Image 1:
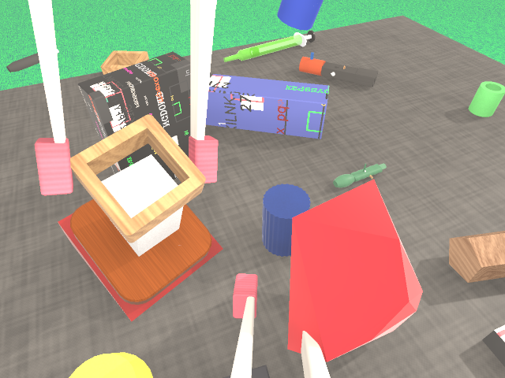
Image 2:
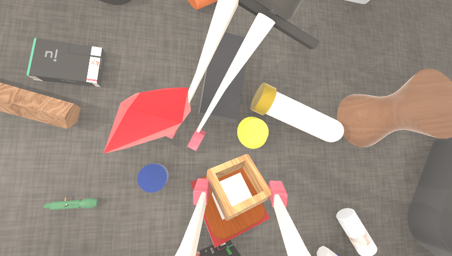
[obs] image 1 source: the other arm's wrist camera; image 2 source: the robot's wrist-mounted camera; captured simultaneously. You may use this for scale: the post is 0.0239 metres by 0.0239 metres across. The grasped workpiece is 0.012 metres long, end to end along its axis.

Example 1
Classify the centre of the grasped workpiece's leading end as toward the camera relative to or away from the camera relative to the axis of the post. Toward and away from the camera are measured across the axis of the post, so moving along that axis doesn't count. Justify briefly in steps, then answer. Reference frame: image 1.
Image 1: leading end at (141, 183), post at (144, 188)
Image 2: leading end at (236, 188), post at (233, 192)
Let g be the gap along the axis, d the offset away from image 1's camera, and s the offset to the right in image 1
s ≈ -1.0 mm
In image 1 it looks 2.0 mm out along the axis: 0.47 g + 0.88 d + 0.01 s = 2.0
In image 2 it looks 3.5 mm out along the axis: 0.23 g - 0.9 d - 0.36 s = 3.5
Solving: g = 7.3 mm, d = -1.6 mm
So: Toward

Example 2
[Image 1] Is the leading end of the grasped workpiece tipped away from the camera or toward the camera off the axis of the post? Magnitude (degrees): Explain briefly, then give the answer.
Leading end at (141, 183)
10 mm back along its center line: (140, 173)
If it were straight, that would be at (140, 170)
The difference has a component of 3.2 px toward the camera
At about 2.37 px/mm, that's 3.2 / 2.37 = 1.4 mm
Its tail end leans asin(1.4 / 10) = 8° that way, so its leading end points away from the camera
So: 8° away

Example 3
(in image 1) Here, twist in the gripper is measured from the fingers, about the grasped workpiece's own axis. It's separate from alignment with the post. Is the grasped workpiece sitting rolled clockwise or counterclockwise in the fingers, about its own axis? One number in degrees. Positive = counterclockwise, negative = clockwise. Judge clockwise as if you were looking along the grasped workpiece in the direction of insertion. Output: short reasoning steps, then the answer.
Across its leading end, its midline runs from (101, 209) to (176, 159)
Square in the fingers, that would run from (93, 188) to (185, 177)
So it's rolled about 29° counterclockwise
So: 29
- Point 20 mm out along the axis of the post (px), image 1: (143, 162)
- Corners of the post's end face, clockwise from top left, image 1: (100, 181), (151, 154), (185, 194), (135, 226)
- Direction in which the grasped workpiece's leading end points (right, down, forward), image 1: [-0.25, 0.34, 0.91]
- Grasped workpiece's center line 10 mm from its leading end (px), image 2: (238, 183)
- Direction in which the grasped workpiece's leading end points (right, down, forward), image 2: [-0.13, 0.59, 0.80]
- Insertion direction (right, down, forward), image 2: [-0.08, 0.49, 0.87]
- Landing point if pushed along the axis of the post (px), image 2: (235, 190)
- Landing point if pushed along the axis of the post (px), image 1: (141, 191)
